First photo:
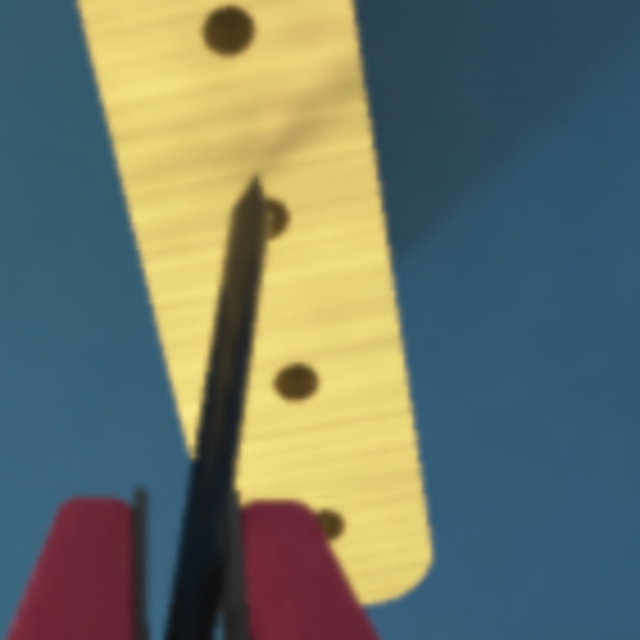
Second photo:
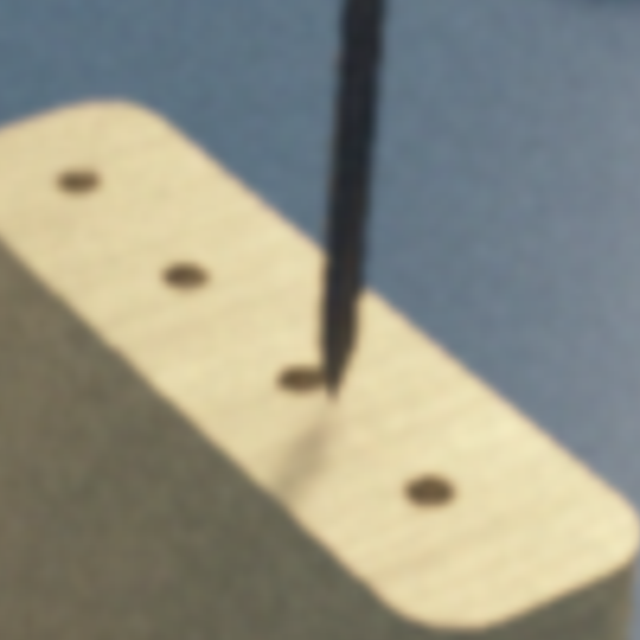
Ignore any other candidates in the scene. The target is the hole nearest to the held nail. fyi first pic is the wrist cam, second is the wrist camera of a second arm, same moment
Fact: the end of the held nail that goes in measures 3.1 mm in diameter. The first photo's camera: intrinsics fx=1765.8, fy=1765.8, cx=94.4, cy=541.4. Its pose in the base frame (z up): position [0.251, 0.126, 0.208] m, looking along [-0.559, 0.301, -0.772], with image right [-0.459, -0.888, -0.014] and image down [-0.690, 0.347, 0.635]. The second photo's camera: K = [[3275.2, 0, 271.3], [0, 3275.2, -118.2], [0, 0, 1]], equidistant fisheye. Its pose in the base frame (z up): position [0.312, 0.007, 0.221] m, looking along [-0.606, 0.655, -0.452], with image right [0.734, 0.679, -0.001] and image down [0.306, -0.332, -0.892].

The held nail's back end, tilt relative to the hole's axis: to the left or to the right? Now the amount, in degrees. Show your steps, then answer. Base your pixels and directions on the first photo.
Tip at (256, 177)
30 mm back along its center line: (215, 461)
If it were straight, that would be at (283, 402)
The difference has a component of 75.8 px to the left
At about 15.57 px/mm, that's 75.8 / 15.57 = 4.9 mm
Its back end leans asin(4.9 / 30) = 9° that way, so its tip points to the right
Answer: Left, 9°
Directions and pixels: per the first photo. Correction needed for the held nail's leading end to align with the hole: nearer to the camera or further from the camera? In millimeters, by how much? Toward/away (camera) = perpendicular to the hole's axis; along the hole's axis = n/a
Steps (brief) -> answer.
The first photo: tip at (256, 177), hole at (265, 219)
The second photo: tip at (332, 403), hole at (301, 379)
Let g be the gap along the axis, d the offset away from the first photo's camera, and s the offset to the right in the first photo
s ≈ -0.3 mm
In the first photo it looks -3.2 mm out along the axis: 0.49 g + 0.87 d = -3.2
In the second photo it looks -1.7 mm out along the axis: 0.81 g + 0.5 d - 0.29 s = -1.7
Solving: g = 0.1 mm, d = -3.7 mm
Answer: Further, 3.7 mm
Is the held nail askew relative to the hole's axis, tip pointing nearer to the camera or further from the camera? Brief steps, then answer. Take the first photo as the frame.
Tip at (256, 177)
30 mm back along its center line: (215, 461)
If it were straight, that would be at (283, 402)
The difference has a component of 56.1 px further from the camera
At about 12.55 px/mm, that's 56.1 / 12.55 = 4.5 mm
Its back end leans asin(4.5 / 30) = 9° that way, so its tip points nearer to the camera
Answer: Nearer
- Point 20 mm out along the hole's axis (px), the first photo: (282, 362)
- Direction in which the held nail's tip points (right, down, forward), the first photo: [0.15, -0.75, 0.64]
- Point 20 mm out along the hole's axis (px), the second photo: (302, 138)
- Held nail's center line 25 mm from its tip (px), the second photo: (359, 64)
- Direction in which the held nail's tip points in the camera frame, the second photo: [-0.07, 0.96, 0.25]
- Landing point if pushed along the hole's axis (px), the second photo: (332, 405)
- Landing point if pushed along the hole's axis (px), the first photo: (256, 176)
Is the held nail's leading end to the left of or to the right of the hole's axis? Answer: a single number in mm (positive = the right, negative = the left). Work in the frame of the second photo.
+2.2
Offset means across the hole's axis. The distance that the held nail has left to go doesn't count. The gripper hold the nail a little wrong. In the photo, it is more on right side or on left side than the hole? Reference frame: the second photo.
Right side
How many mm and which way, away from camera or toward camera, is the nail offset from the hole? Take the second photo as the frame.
3.1 mm toward the camera.
